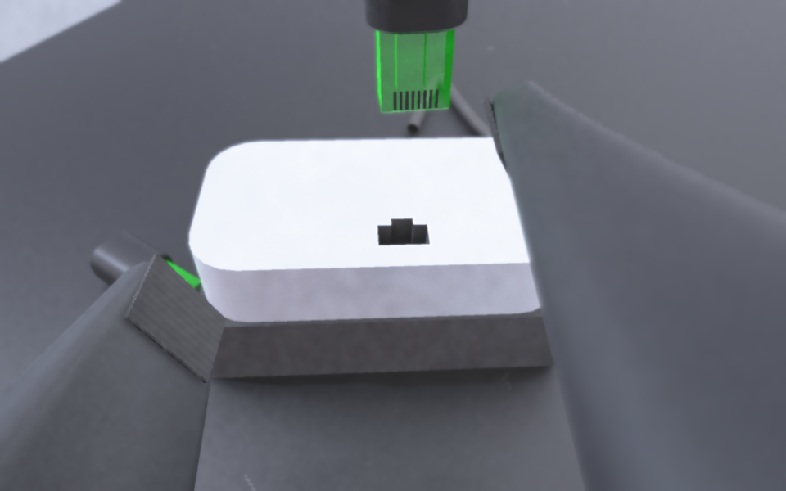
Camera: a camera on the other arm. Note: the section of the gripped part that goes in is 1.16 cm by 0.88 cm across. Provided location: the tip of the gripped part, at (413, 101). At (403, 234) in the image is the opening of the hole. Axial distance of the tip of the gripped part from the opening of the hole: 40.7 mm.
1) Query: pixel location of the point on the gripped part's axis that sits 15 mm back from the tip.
(414, 16)

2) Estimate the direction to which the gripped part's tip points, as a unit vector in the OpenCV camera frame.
[0.01, 0.70, 0.72]

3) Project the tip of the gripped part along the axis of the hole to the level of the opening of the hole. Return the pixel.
(404, 262)

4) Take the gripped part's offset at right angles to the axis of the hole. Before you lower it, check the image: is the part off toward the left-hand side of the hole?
No

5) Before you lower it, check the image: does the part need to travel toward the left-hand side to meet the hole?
Yes

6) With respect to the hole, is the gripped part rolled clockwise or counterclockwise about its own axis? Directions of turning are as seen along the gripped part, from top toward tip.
Counterclockwise

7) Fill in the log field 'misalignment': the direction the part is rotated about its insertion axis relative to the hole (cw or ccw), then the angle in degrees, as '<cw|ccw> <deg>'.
ccw 3

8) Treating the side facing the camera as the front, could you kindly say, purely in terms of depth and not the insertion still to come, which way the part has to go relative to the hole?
Toward the back

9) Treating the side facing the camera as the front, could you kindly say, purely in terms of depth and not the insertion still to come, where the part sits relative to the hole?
In front of it
